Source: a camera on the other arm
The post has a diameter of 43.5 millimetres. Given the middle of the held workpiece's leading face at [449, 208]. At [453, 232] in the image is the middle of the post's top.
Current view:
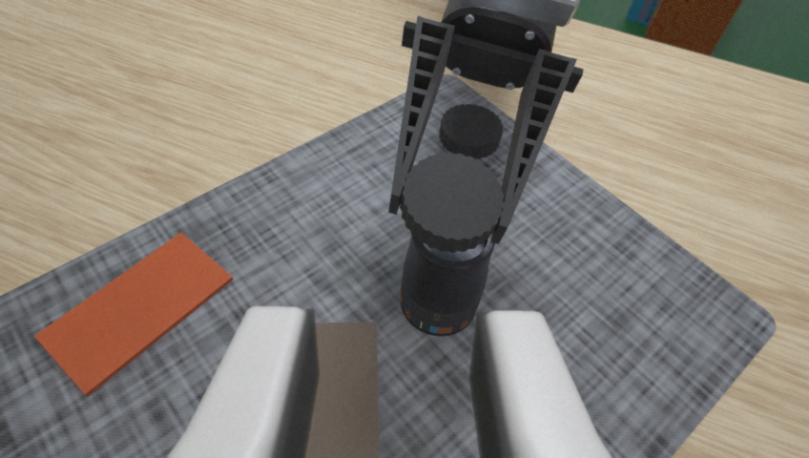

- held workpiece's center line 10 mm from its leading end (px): [452, 197]
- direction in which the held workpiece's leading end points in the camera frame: [-0.10, 0.48, 0.87]
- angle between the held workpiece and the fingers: 90°
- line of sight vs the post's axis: 37°
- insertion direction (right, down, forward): [-0.06, 0.60, 0.80]
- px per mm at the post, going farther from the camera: 1.5
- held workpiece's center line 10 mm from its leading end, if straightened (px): [451, 195]
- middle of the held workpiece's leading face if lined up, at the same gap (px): [458, 210]
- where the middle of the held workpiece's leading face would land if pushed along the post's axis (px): [444, 230]

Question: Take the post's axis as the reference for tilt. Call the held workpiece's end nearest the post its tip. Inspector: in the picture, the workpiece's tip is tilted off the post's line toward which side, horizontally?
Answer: Left

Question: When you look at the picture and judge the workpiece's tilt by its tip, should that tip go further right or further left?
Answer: The tip should go further right.

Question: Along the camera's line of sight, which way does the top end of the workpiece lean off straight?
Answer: Toward the camera
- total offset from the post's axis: 4.8 mm
